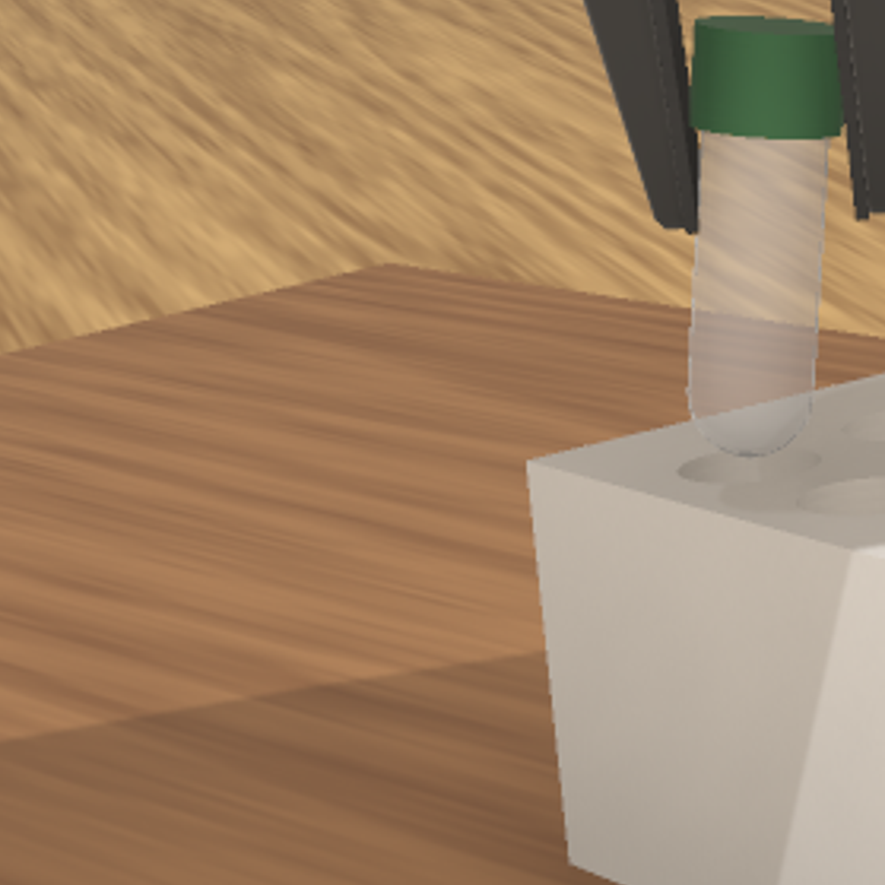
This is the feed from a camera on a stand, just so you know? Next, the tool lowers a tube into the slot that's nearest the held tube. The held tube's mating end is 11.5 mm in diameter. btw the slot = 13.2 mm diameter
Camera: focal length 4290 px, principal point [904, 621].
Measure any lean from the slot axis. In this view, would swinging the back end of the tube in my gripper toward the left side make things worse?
No
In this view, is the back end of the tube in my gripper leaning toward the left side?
No
